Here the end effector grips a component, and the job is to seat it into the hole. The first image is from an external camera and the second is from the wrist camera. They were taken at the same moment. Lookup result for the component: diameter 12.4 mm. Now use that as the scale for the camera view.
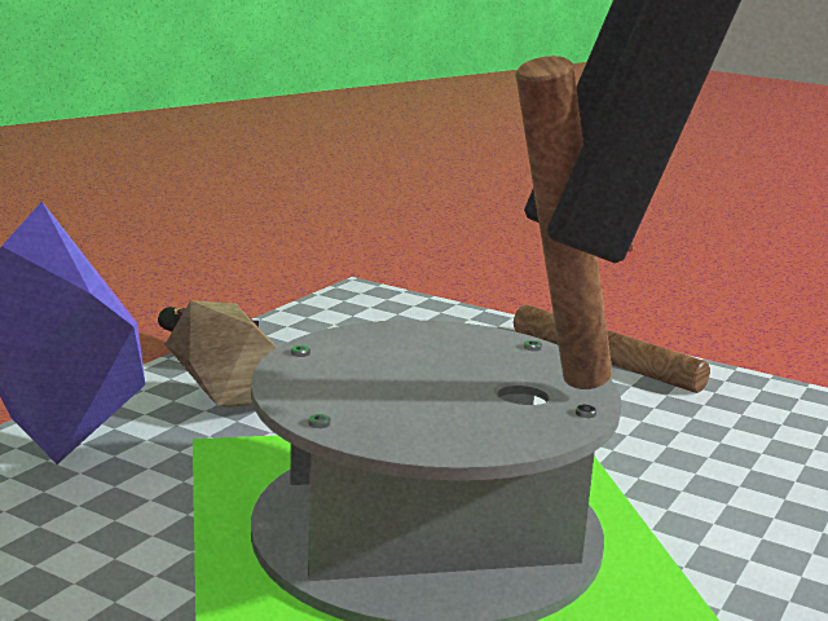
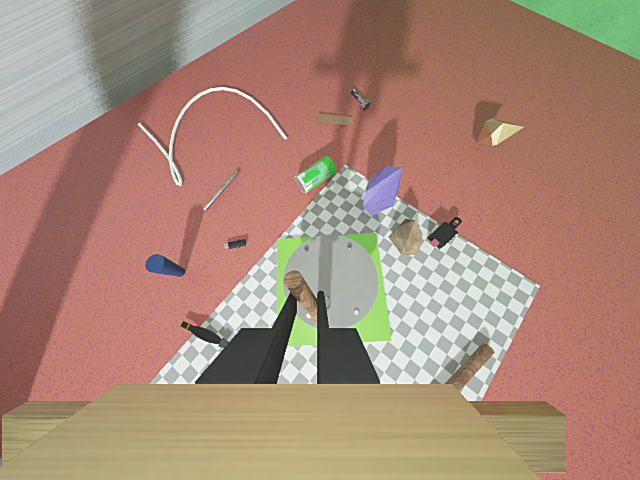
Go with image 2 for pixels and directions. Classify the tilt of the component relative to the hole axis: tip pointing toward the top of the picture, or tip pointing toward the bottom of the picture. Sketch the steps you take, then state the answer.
Tip at (321, 319)
50 mm back along its center line: (306, 298)
If it were straight, that would be at (320, 317)
The difference has a component of 19.6 px toward the top of the picture
At about 1.42 px/mm, that's 19.6 / 1.42 = 13.8 mm
Its tail end leans asin(13.8 / 50) = 16° that way, so its tip points toward the bottom of the picture
=> down
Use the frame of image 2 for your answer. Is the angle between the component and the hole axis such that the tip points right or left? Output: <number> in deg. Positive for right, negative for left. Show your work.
Tip at (321, 319)
50 mm back along its center line: (306, 298)
If it were straight, that would be at (320, 317)
The difference has a component of 13.7 px left
At about 1.37 px/mm, that's 13.7 / 1.37 = 10.0 mm
Its tail end leans asin(10.0 / 50) = 12° that way, so its tip points right
=> 12
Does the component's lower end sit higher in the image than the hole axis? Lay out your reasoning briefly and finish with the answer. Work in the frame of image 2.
Tip at (321, 319), hole at (323, 301)
Gap along the axis ≈ 5.0 mm
Pushed straight in, it lands at (321, 319)
Its miss has a component of 17.7 px toward the bottom of the picture
Scale that way ≈ 1.1 px/mm
Offset = 17.7 / 1.1 = 16.1 mm
=> no
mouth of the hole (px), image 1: (523, 392)
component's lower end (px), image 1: (587, 376)
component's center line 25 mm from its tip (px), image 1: (576, 294)
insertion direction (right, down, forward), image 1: [-0.05, 0.94, 0.33]
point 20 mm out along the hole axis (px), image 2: (322, 299)
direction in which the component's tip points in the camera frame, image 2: [0.24, 0.57, 0.79]
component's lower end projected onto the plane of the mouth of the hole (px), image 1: (585, 394)
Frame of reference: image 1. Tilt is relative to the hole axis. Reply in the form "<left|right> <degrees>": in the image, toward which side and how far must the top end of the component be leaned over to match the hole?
right 12
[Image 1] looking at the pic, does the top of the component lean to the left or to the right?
left
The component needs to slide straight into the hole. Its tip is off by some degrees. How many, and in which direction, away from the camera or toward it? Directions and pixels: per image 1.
16 degrees, away from the camera.
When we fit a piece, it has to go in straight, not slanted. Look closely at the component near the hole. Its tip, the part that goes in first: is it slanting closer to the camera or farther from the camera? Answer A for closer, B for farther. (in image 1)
B
